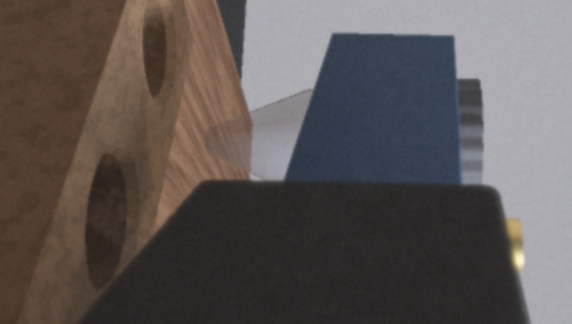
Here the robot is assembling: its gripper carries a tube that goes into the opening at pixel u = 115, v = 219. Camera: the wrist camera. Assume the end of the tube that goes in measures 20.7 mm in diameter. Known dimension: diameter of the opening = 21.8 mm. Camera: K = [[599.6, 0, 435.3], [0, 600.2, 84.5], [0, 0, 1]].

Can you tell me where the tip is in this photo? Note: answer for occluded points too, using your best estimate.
(209, 140)

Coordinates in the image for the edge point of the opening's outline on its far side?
(136, 215)

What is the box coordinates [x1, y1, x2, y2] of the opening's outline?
[89, 152, 136, 289]

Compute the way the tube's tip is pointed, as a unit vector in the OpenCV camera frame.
[-1.00, -0.02, -0.01]

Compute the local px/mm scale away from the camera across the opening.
2.2

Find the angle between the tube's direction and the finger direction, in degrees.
90.0°

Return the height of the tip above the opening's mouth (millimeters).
12.1 mm

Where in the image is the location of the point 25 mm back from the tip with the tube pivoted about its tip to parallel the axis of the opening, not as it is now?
(342, 137)

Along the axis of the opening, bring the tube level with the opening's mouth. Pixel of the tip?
(142, 142)

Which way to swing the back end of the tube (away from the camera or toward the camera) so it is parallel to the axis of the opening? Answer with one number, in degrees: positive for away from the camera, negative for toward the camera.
9.1

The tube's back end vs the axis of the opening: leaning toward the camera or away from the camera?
Toward

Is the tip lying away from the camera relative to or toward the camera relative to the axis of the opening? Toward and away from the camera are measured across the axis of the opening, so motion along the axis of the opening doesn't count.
Away

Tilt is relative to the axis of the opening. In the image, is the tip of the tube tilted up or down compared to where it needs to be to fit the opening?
up

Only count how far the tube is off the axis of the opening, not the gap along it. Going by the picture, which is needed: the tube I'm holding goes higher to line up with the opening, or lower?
lower

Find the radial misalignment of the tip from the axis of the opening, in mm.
18.2 mm

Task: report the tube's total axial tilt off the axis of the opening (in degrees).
9.6°
